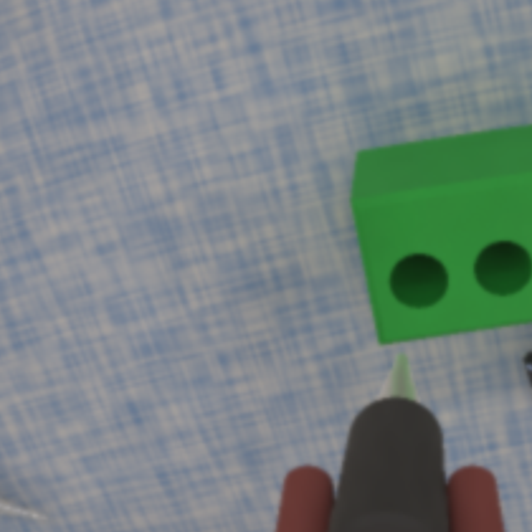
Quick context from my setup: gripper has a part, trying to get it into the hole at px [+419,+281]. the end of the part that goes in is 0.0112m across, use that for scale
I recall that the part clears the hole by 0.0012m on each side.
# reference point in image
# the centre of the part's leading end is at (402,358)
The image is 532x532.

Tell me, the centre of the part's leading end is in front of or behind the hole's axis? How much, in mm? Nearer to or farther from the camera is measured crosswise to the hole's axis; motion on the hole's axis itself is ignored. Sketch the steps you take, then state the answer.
Tip at (402,358), hole at (419,281)
Gap along the axis ≈ 25.2 mm
Pushed straight in, it lands at (400,310)
Its miss has a component of 28.1 px away from the viewer
Scale that way ≈ 3.99 px/mm
Offset = 28.1 / 3.99 = 7.0 mm
So: 7.0 mm behind
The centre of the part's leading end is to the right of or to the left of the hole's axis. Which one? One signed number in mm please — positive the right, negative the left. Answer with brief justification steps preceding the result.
Tip at (402,358), hole at (419,281)
Gap along the axis ≈ 25.2 mm
Pushed straight in, it lands at (400,310)
Its miss has a component of 19.7 px to the left
Scale that way ≈ 4.35 px/mm
Offset = 19.7 / 4.35 = 4.5 mm
So: -4.5
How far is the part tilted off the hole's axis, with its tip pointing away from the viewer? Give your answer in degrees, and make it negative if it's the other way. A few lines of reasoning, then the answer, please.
If it were straight, the part would be seen about 26° from end-on
It's seen about 16° from end-on
Its rear end leans 26 - 16 = 10° toward the viewer, so its tip points away from the viewer
So: 10
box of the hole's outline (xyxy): [389, 253, 448, 308]
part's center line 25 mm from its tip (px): (399,395)
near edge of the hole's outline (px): (417,253)
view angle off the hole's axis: 22°
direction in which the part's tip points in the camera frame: [0.03, -0.38, 0.93]
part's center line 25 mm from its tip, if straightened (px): (403,418)
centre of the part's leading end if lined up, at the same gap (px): (422,326)
